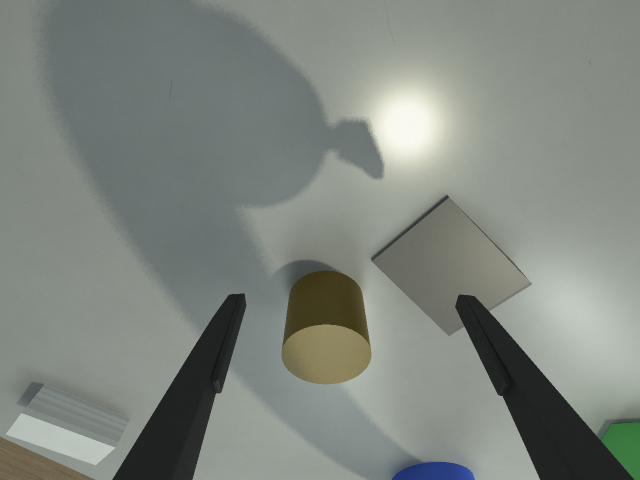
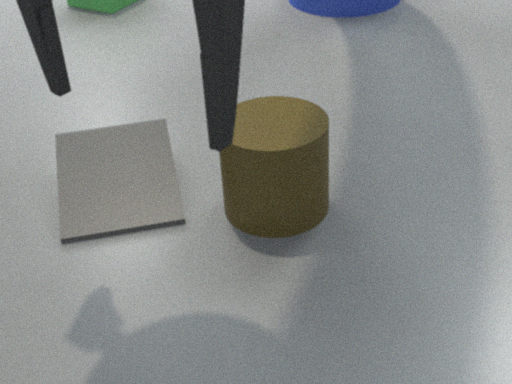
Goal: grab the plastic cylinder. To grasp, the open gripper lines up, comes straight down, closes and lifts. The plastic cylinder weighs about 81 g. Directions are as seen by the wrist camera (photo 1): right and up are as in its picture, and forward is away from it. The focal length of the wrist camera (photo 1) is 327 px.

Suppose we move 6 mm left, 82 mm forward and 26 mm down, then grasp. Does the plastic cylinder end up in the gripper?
Yes.

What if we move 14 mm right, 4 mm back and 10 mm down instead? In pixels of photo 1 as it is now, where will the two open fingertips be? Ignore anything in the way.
[283, 330] and [502, 332]

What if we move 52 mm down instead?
[245, 445] and [456, 447]

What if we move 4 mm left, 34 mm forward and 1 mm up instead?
[254, 282] and [416, 283]

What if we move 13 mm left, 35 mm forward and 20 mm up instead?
[234, 242] and [395, 243]

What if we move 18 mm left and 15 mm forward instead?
[208, 292] and [394, 293]

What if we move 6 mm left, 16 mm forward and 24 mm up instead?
[239, 232] and [424, 233]

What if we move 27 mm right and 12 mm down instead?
[323, 332] and [533, 333]
